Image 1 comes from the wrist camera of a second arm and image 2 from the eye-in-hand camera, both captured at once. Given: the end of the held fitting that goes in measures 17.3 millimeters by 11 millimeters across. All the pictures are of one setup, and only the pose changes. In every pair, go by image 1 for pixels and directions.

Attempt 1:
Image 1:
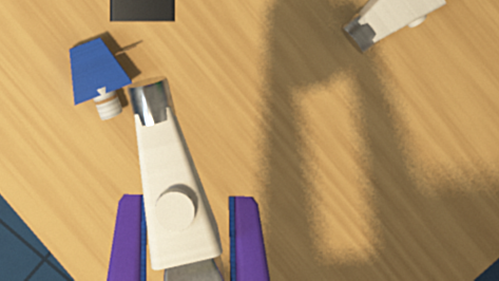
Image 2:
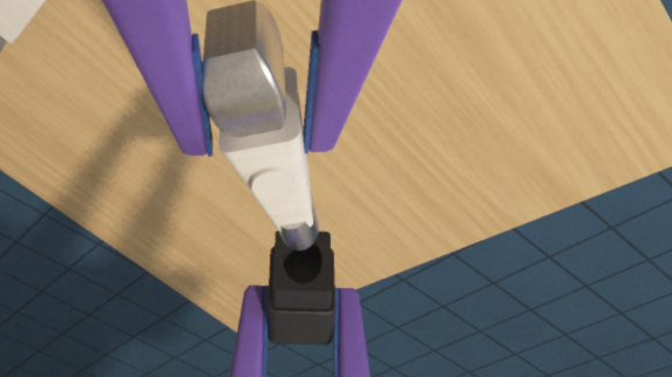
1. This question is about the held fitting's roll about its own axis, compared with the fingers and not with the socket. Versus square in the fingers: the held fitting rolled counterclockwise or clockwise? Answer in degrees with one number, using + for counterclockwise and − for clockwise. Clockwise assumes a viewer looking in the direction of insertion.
-1.0
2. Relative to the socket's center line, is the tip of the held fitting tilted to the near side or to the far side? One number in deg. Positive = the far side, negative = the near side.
5.0
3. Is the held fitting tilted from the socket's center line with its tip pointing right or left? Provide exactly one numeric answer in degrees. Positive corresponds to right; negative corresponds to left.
-13.7
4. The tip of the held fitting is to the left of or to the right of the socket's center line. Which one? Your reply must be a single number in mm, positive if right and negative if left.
1.2
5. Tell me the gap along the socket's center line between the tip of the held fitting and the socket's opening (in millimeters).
16.7

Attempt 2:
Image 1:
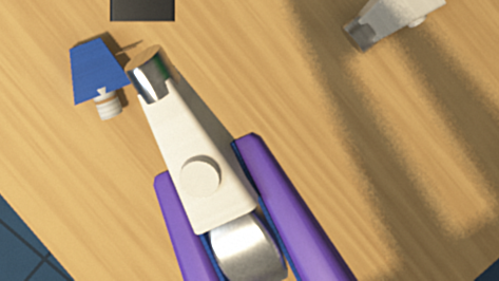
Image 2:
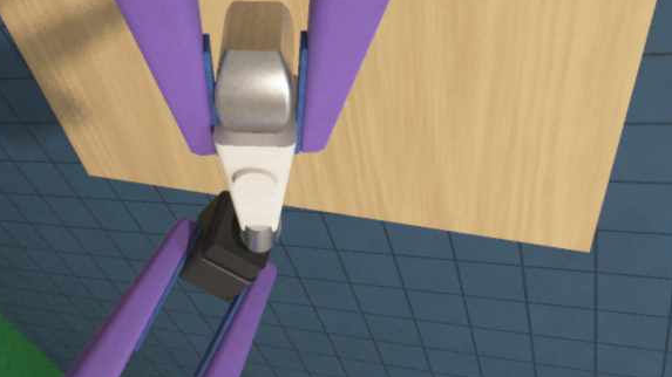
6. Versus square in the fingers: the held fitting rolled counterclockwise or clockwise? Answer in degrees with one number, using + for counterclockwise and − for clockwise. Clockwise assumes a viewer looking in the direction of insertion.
-4.3
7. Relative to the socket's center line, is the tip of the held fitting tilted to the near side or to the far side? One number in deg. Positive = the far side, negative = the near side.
-3.3
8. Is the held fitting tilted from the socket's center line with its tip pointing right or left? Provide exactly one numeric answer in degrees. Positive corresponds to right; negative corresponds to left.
-30.7
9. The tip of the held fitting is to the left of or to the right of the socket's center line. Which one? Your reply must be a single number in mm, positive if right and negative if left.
0.0
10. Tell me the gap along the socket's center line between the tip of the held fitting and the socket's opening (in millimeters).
9.6
